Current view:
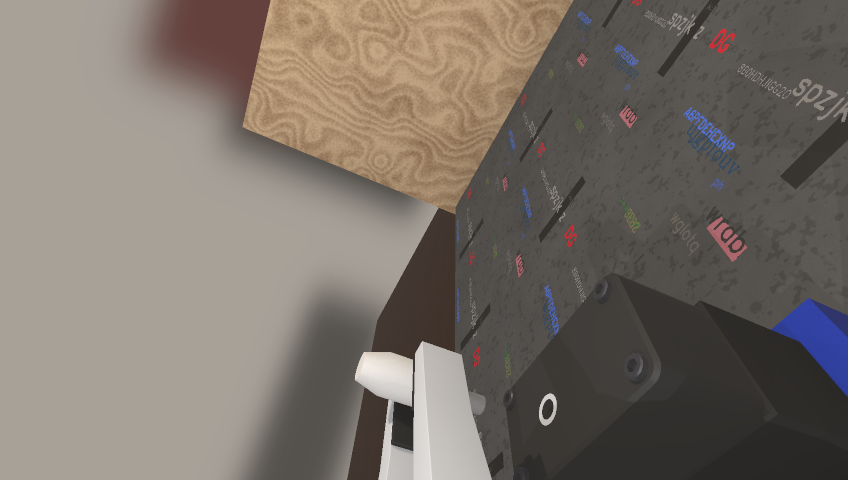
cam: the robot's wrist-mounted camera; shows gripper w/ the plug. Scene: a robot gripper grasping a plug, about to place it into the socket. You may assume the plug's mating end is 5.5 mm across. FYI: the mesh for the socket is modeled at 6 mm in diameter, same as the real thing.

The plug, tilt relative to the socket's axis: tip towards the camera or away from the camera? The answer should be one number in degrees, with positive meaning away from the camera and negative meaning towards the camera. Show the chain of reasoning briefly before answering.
Tip at x=483, y=406
30 mm back along its center line: x=386, y=374
If it were straight, that would be at x=386, y=374
The difference has a component of 0.0 px away from the camera
At about 0.78 px/mm, that's 0.0 / 0.78 = 0.0 mm
Its tail end leans asin(0.0 / 30) = 0° that way
=> 0
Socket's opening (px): x=547, y=409
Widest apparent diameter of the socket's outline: 21 px
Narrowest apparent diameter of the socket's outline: 11 px
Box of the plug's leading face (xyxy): [480, 399, 486, 413]
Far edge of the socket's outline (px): x=542, y=407
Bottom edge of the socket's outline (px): x=545, y=419
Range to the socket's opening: 15.4 cm
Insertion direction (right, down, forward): [0.91, 0.36, 0.19]
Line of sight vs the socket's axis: 59°
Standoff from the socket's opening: 19.3 mm
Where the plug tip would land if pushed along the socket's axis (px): x=541, y=425
